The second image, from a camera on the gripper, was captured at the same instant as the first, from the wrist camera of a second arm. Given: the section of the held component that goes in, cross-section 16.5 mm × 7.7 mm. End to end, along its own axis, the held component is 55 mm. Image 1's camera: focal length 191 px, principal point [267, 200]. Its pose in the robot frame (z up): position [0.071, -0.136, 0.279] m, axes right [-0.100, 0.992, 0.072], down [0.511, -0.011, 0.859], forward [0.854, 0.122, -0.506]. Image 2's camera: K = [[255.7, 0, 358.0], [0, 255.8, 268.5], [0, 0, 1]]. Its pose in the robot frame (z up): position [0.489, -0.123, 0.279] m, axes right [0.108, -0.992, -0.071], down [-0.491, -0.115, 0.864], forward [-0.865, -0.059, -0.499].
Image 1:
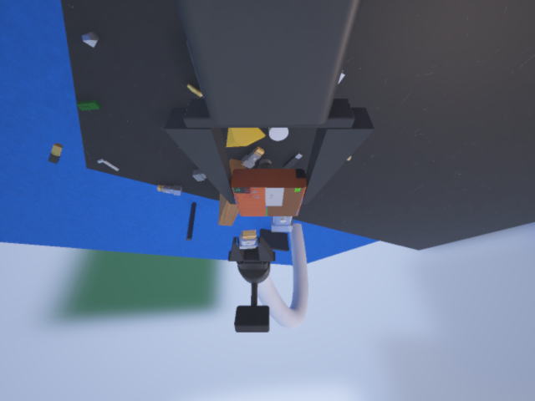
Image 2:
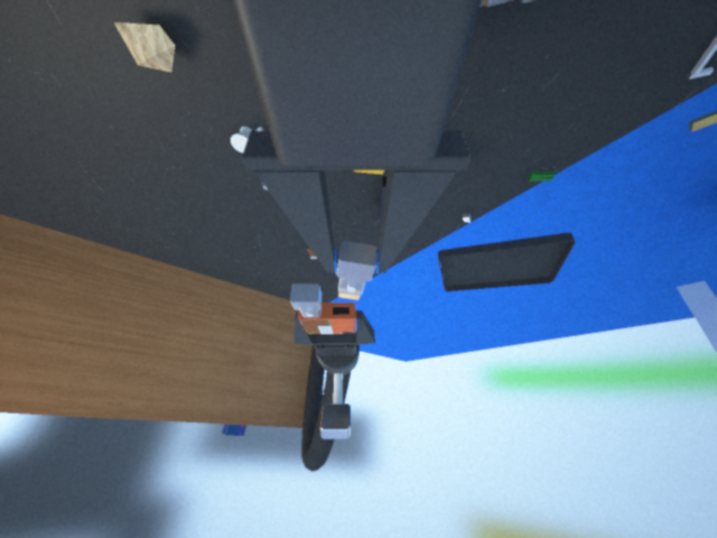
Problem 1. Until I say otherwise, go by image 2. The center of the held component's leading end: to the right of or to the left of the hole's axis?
Right

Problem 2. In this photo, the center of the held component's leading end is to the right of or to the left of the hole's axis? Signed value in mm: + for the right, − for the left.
8.7

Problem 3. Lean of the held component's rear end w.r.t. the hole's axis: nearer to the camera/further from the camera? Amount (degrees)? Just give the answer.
Further, 4.3°

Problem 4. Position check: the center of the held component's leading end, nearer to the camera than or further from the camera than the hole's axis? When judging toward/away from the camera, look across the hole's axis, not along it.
Nearer

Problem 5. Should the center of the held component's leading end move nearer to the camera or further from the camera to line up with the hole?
Further
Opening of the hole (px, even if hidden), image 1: [254, 208]
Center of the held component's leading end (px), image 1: [249, 233]
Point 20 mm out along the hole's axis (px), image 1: [255, 216]
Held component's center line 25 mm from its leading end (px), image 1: [248, 238]
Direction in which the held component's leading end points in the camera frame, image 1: [0.14, -0.42, -0.90]
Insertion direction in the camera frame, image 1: [0.00, -0.51, -0.86]
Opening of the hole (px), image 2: [341, 310]
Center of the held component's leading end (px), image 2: [349, 294]
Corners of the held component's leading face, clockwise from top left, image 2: [340, 289], [358, 292], [358, 299], [339, 297]
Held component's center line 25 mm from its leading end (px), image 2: [352, 278]
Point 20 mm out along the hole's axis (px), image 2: [340, 303]
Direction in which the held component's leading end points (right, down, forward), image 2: [-0.14, 0.57, 0.81]
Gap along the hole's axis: 53.6 mm
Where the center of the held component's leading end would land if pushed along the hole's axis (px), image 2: [350, 316]
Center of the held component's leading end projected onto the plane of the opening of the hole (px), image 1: [244, 213]
